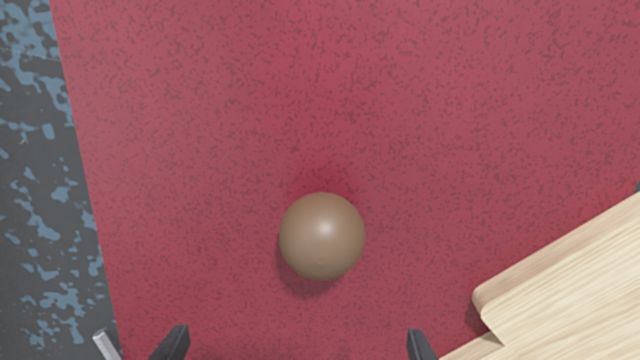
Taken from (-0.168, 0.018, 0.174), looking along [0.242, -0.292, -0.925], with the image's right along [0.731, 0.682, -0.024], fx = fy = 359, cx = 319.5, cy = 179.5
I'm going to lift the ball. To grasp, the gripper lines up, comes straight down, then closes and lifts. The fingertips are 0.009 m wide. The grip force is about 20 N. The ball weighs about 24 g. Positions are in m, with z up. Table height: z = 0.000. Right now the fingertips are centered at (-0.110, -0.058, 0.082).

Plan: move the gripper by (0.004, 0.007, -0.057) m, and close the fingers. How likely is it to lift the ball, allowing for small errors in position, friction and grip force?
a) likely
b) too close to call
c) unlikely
a

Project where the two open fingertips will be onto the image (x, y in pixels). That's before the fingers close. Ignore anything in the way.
(247, 238) and (400, 240)
